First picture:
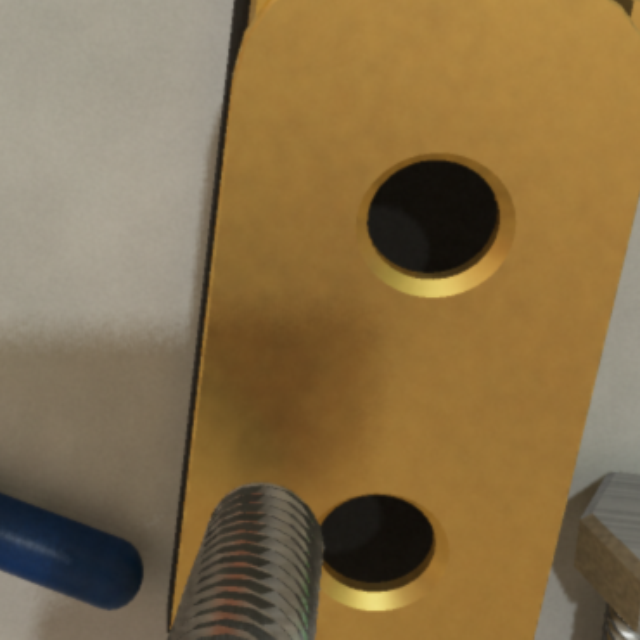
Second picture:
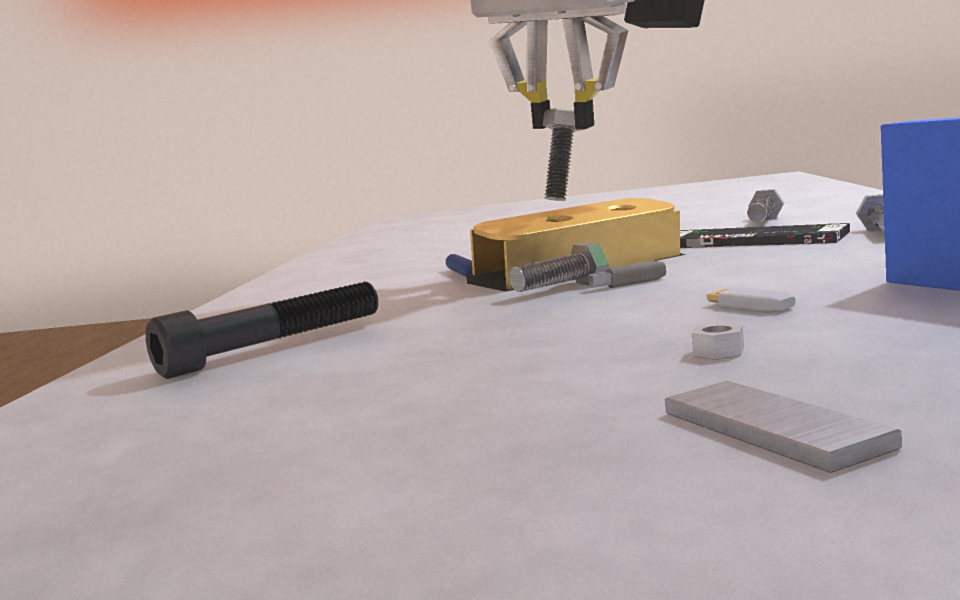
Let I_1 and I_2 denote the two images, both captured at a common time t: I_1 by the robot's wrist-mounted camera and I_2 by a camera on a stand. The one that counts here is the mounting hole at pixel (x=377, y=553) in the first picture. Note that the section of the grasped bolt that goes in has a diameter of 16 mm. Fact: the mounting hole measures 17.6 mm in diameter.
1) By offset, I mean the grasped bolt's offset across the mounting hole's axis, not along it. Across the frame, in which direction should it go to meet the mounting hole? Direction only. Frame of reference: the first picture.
right

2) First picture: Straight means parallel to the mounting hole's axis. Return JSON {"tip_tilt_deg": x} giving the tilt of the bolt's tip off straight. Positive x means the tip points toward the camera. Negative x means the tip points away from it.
{"tip_tilt_deg": -18}

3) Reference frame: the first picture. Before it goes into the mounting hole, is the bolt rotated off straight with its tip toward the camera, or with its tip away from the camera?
It's rotated with its tip away from the camera.

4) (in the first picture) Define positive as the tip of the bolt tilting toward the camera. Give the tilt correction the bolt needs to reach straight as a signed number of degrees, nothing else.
18

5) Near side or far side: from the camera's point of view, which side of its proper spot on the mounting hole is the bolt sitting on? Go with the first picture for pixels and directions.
Near side

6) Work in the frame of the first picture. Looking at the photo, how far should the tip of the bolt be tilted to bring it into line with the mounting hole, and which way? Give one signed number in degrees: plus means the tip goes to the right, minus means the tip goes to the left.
-5°
